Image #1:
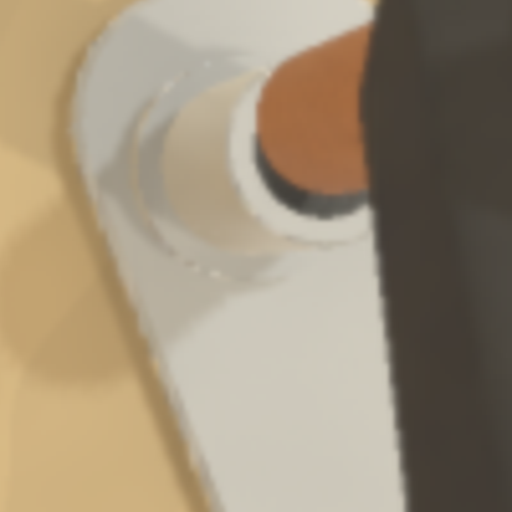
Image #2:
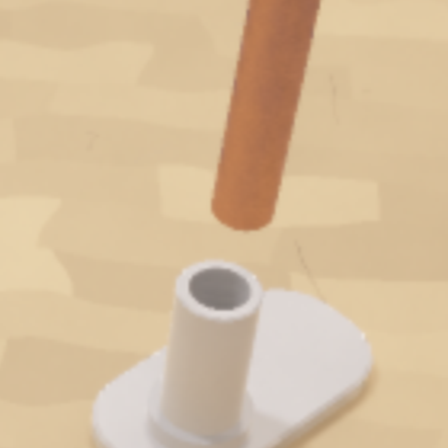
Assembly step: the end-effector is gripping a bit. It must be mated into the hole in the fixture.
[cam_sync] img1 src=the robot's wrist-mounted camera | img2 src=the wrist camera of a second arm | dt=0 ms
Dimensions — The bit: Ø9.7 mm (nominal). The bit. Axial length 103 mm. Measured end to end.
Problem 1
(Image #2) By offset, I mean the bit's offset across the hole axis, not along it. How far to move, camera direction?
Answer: 3.8 mm away from the camera.
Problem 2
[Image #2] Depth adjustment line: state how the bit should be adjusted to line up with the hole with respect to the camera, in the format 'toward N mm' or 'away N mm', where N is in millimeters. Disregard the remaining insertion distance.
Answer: away 3.8 mm
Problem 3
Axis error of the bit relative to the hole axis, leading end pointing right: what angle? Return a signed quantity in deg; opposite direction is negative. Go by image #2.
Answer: -1
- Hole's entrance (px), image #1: (322, 149)
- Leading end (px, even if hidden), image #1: (326, 121)
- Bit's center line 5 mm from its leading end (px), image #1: (341, 116)
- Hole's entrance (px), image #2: (219, 288)
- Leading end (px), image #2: (241, 213)
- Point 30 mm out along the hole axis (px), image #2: (243, 141)
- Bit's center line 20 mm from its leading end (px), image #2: (262, 111)
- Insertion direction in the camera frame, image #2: [-0.07, 0.72, 0.69]
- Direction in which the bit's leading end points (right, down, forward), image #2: [-0.09, 0.70, 0.71]
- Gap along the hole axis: 19.4 mm
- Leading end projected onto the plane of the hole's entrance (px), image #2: (226, 306)
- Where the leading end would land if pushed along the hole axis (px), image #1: (267, 137)
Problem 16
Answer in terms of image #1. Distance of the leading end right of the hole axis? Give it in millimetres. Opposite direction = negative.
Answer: -4.0
